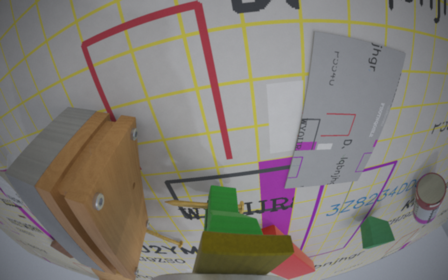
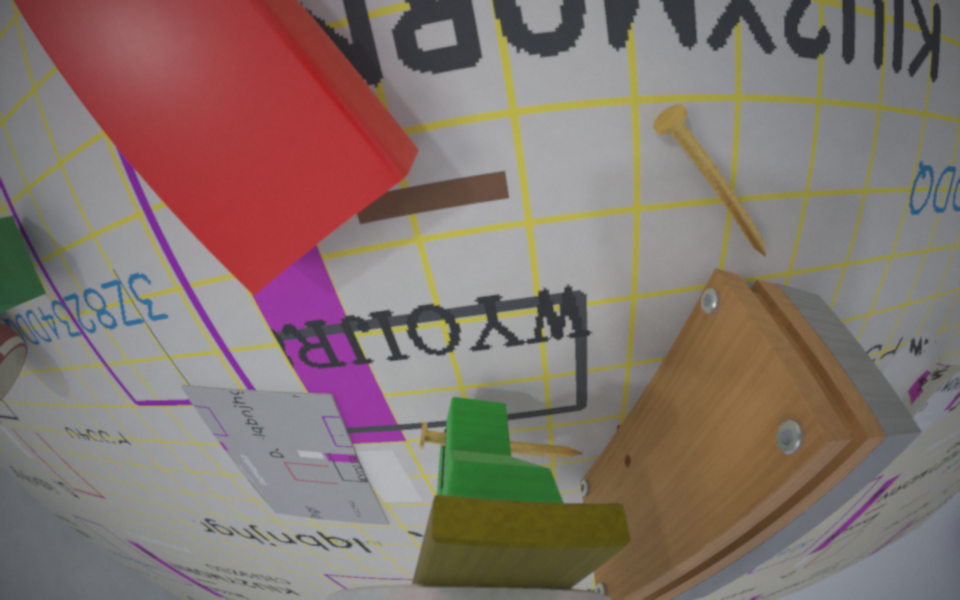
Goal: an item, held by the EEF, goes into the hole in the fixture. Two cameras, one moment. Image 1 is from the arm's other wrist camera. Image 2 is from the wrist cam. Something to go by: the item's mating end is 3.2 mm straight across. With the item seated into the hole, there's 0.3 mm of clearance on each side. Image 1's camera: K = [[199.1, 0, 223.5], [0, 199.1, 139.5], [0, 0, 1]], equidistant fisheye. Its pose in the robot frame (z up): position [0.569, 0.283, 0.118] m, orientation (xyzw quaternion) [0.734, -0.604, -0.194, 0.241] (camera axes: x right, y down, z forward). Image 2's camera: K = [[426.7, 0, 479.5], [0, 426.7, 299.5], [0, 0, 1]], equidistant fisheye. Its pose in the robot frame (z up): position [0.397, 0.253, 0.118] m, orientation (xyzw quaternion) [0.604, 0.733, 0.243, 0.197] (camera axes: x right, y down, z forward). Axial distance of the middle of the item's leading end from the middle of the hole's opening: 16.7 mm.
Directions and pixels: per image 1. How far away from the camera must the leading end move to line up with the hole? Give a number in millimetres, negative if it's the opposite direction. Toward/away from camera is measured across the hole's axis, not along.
-3.7
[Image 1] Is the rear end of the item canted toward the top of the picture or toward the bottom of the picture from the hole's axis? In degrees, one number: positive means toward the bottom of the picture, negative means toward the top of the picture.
-3.2
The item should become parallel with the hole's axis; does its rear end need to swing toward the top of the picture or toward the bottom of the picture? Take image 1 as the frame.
down
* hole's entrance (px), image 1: (133, 185)
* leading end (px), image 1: (164, 201)
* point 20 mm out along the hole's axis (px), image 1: (171, 192)
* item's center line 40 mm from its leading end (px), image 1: (240, 207)
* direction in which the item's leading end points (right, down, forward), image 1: [-0.99, -0.10, -0.13]
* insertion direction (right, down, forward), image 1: [-0.98, -0.15, -0.12]
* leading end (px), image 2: (582, 453)
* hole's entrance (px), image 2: (627, 461)
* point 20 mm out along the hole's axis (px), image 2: (562, 458)
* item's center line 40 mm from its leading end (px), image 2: (426, 436)
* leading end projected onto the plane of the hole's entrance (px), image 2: (638, 455)
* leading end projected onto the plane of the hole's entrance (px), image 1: (134, 195)
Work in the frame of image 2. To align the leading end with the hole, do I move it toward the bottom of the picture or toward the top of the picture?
down
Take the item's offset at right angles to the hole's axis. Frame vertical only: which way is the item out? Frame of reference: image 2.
Toward the top
